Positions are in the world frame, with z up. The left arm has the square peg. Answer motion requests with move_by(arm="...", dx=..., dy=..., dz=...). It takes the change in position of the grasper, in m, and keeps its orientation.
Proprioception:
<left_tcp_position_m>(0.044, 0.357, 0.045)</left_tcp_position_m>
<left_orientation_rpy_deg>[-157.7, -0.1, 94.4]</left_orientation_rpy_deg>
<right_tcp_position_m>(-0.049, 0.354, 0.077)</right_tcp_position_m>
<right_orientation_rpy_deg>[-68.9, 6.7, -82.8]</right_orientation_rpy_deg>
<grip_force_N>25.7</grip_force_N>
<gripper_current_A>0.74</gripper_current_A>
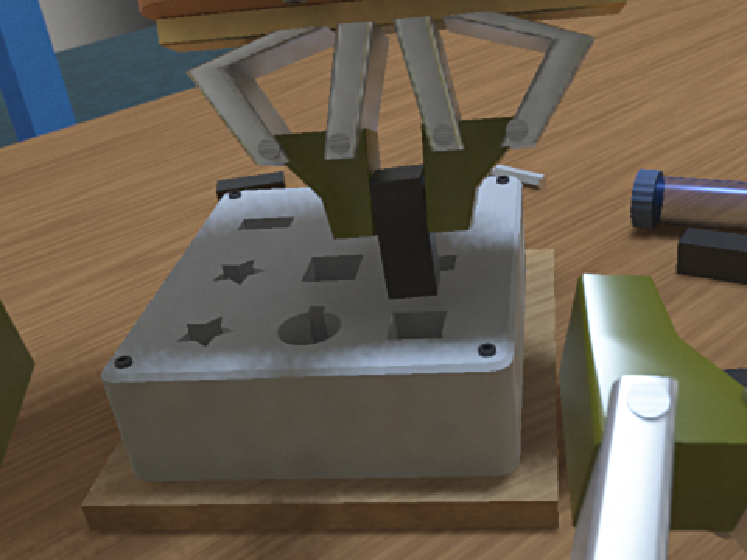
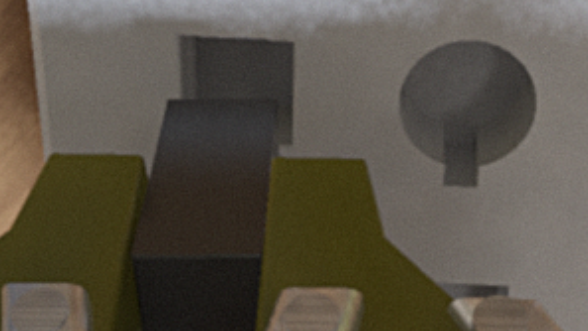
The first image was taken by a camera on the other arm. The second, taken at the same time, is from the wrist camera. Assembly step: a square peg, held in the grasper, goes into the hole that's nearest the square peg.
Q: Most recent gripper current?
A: 0.74 A

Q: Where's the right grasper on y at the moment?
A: 0.354 m
